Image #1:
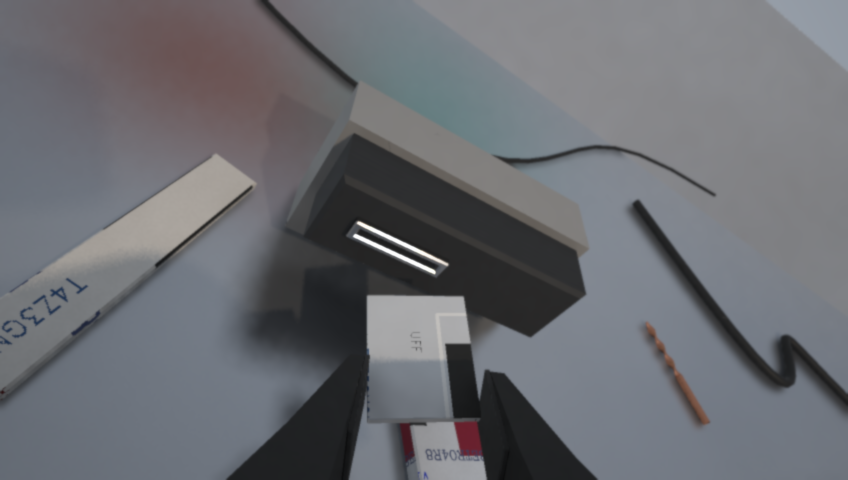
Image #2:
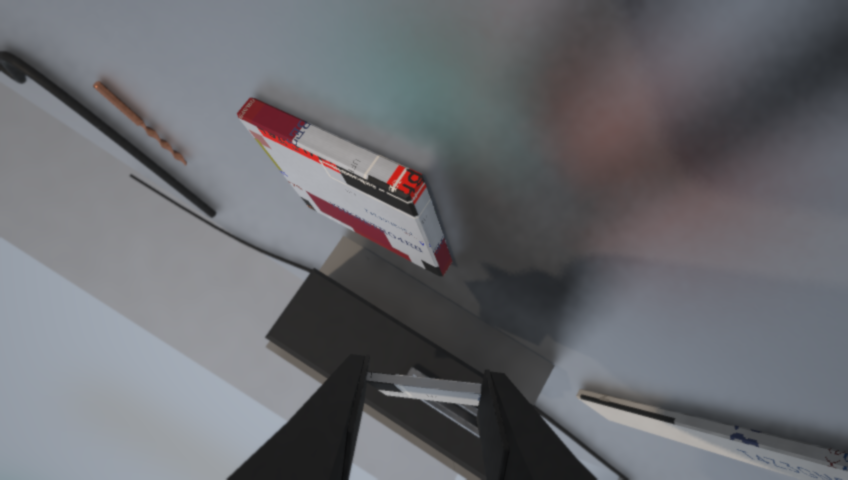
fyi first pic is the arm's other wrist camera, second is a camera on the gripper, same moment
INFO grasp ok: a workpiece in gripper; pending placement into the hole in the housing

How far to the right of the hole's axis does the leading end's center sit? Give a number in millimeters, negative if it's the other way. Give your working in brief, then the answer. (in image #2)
Leading end at (432, 396), hole at (447, 403)
Gap along the axis ≈ 14.5 mm
Pushed straight in, it lands at (429, 397)
Its miss has a component of 18.6 px to the left
Scale that way ≈ 3.5 px/mm
Offset = 18.6 / 3.5 = 5.3 mm
Answer: -5.3

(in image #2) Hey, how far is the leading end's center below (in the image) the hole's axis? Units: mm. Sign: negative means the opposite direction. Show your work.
Leading end at (432, 396), hole at (447, 403)
Gap along the axis ≈ 14.5 mm
Pushed straight in, it lands at (429, 397)
Its miss has a component of 6.1 px toward the top of the picture
Scale that way ≈ 3.65 px/mm
Offset = 6.1 / 3.65 = 1.7 mm
Answer: -1.7

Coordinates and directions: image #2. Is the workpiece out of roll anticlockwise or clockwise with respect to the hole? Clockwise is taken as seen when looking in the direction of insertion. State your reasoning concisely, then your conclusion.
Across its leading end, its midline runs from (386, 391) to (478, 401)
Matched to the hole, that would run from (393, 371) to (472, 421)
So it's rolled about 25° anticlockwise
Answer: anticlockwise

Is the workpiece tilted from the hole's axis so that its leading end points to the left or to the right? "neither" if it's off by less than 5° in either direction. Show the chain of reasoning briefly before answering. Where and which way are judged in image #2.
Leading end at (432, 396)
30 mm back along its center line: (423, 383)
If it were straight, that would be at (440, 393)
The difference has a component of 16.5 px to the left
At about 4.78 px/mm, that's 16.5 / 4.78 = 3.5 mm
Its back end leans asin(3.5 / 30) = 7° that way, so its leading end points to the right
Answer: right

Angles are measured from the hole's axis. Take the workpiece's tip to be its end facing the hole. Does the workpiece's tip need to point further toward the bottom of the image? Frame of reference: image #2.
No

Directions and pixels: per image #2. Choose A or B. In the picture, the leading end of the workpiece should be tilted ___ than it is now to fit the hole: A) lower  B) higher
B

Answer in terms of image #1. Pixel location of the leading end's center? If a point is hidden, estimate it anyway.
(415, 297)

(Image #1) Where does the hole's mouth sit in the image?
(398, 251)

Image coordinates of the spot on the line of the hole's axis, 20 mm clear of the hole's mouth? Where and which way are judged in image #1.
(392, 310)

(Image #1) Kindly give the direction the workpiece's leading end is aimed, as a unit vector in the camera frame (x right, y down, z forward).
[-0.07, -0.73, 0.68]

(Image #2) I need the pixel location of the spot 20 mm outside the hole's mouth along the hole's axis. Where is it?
(454, 402)

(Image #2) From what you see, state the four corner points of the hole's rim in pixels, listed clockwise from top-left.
(413, 376), (486, 423), (482, 431), (409, 383)

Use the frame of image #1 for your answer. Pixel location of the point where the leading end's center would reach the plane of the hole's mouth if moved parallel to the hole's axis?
(418, 256)
